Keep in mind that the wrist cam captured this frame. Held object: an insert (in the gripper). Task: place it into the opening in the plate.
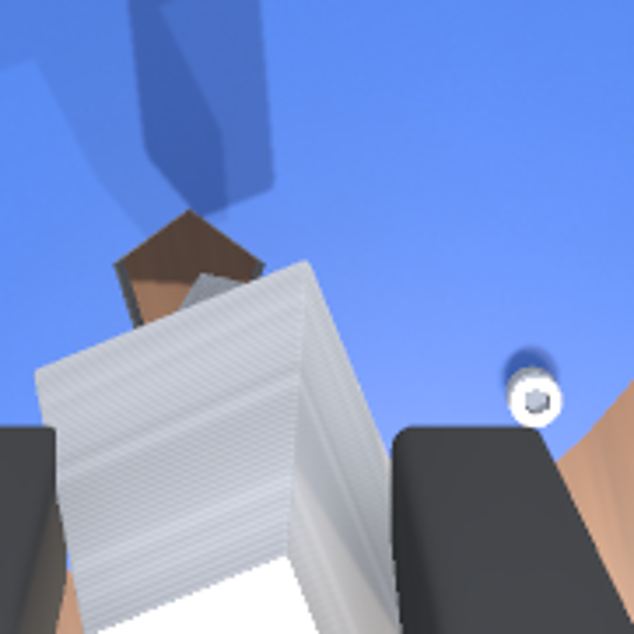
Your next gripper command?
Turn the insert 22 degrees clockwise, as seen from its back end. Move the insert 4.7 mm left and 0.7 mm to the near side. Then guide it straight in.
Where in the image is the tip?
[229, 338]
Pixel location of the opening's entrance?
[189, 288]
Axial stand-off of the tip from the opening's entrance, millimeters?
10.5 mm
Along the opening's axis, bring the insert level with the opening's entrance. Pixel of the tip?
[229, 296]
